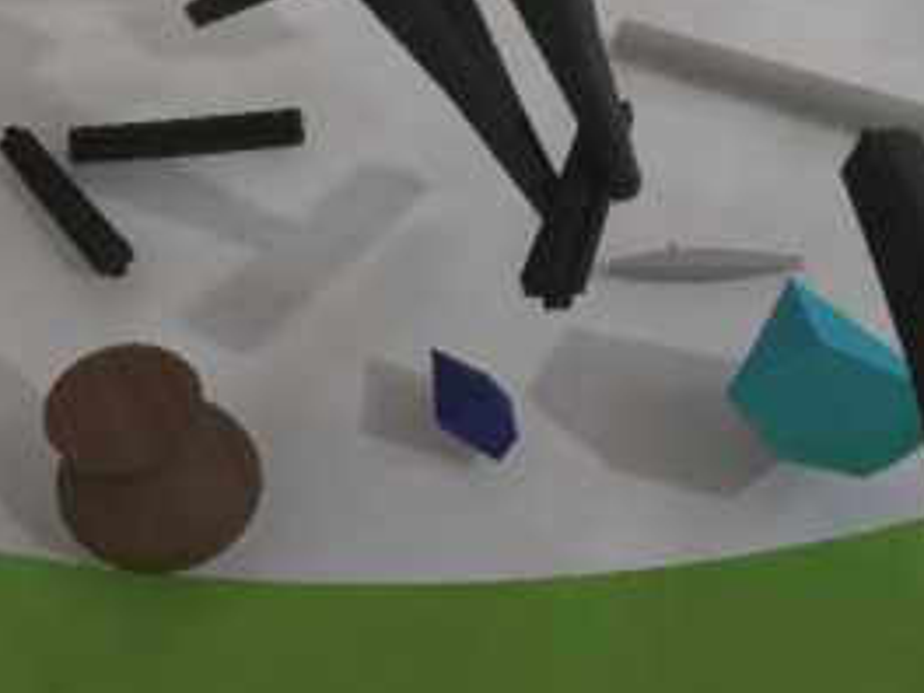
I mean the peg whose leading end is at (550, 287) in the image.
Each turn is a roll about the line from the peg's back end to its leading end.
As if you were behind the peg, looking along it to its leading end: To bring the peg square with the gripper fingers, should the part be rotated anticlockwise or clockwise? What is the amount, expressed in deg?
Clockwise, 10°
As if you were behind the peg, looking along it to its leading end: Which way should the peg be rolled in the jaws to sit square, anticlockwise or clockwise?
Clockwise
